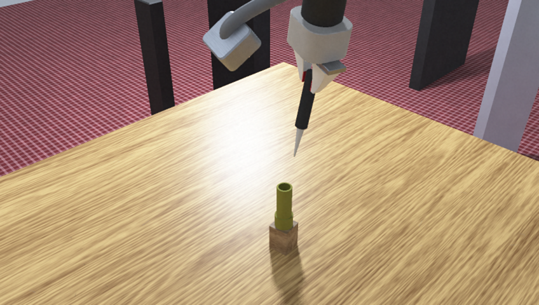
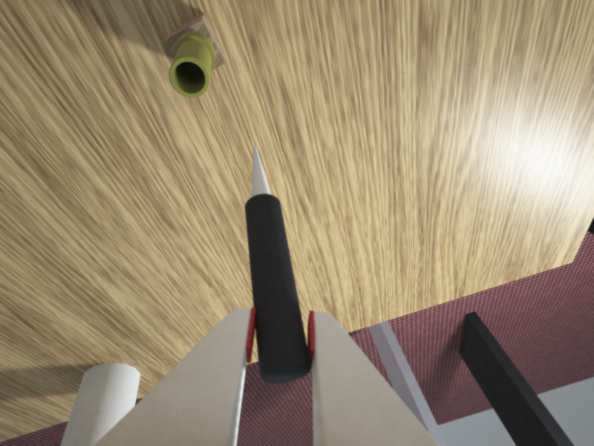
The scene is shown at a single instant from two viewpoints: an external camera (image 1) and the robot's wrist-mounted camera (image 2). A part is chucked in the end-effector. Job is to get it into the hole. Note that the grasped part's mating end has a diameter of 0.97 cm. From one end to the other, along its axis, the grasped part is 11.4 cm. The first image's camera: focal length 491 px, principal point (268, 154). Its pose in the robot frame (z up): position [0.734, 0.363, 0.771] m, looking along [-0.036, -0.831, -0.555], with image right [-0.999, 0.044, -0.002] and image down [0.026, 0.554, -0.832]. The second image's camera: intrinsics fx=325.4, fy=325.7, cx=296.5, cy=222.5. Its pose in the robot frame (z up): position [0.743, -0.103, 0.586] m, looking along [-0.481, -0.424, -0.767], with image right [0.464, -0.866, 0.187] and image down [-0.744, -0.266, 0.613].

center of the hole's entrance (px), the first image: (284, 186)
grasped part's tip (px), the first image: (294, 156)
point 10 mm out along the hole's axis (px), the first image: (284, 180)
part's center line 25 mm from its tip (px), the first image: (298, 139)
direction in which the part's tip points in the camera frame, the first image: [-0.17, 0.86, 0.48]
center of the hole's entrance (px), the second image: (189, 78)
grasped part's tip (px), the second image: (254, 147)
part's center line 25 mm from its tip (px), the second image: (259, 179)
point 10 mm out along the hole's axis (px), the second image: (188, 83)
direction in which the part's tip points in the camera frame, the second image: [-0.17, -0.75, 0.64]
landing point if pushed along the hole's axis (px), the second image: (252, 134)
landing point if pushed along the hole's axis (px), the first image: (293, 167)

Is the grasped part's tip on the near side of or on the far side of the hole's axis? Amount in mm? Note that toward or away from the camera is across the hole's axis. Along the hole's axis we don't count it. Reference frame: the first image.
41 mm to the far side

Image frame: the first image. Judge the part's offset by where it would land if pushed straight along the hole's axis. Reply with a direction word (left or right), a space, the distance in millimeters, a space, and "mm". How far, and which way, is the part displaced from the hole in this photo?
right 11 mm

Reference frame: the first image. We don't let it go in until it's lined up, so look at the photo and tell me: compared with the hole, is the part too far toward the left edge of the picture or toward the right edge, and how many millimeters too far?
Toward the right edge, 11 mm

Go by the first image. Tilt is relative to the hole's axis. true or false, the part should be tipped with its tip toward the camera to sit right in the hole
false

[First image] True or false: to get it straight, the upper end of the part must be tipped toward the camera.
True

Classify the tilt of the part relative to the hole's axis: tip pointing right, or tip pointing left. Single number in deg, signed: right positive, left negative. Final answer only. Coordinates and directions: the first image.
-10

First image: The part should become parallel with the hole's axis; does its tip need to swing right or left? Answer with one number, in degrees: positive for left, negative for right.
-10

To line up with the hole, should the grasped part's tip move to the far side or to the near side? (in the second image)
near side

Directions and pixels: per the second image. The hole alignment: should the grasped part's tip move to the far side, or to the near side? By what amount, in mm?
29 mm to the near side
